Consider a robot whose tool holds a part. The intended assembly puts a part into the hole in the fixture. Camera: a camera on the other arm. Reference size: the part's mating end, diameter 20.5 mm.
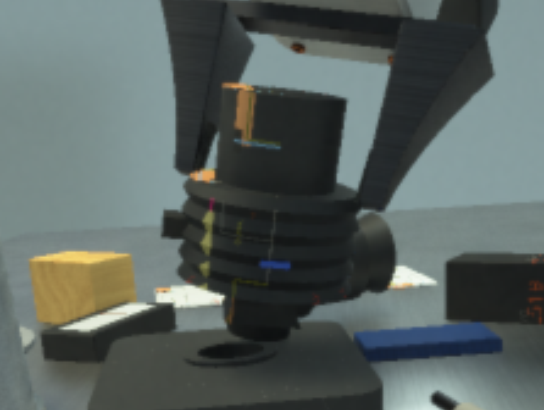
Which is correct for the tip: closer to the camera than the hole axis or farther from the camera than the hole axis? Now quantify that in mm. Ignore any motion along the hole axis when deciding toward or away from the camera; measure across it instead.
Can't tell exactly from this view: somewhere between 10.0 mm closer and 5.0 mm farther. A closer look or another angle would help.
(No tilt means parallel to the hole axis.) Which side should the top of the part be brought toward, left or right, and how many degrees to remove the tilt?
Left, 10°
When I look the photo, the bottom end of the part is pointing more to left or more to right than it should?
left
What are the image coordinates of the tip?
(258, 331)
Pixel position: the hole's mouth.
(230, 350)
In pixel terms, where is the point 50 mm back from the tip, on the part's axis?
(276, 172)
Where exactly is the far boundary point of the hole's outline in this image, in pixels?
(230, 342)
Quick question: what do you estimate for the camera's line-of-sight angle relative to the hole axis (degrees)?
77°
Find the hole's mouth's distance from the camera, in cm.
29.3 cm
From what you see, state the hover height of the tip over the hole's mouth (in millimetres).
4.8 mm
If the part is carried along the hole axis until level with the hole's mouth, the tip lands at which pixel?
(259, 346)
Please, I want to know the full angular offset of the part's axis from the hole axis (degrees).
11°
